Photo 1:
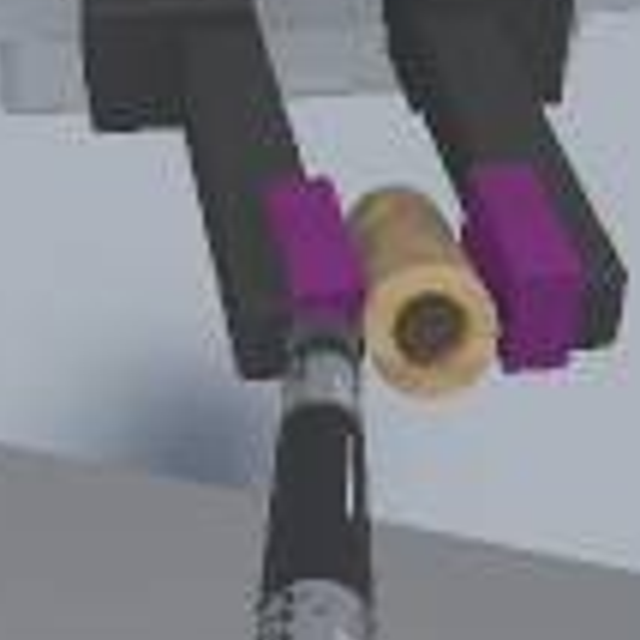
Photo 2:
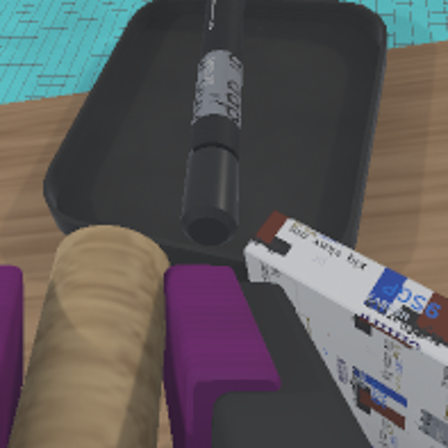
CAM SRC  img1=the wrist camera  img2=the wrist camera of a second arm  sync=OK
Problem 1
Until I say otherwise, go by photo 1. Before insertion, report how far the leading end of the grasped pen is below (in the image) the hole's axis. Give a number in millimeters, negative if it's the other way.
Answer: -0.6

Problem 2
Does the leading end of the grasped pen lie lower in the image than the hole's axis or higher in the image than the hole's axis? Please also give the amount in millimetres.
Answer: 0.6 mm higher

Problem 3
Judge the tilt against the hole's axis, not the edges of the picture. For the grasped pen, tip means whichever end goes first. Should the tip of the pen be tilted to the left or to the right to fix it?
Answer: The tip should be tilted to the left.
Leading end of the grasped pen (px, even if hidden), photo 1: (323, 342)
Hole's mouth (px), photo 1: (431, 332)
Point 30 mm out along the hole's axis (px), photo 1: (463, 413)
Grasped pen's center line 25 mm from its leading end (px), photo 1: (321, 407)
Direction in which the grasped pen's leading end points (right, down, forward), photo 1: [-0.03, -0.17, 0.98]
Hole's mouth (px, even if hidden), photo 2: (112, 263)
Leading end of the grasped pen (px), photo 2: (208, 231)
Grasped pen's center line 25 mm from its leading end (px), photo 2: (217, 109)
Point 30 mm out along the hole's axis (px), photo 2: (137, 112)
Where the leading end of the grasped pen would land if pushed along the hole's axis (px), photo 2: (207, 268)
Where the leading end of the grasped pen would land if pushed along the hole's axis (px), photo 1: (321, 328)
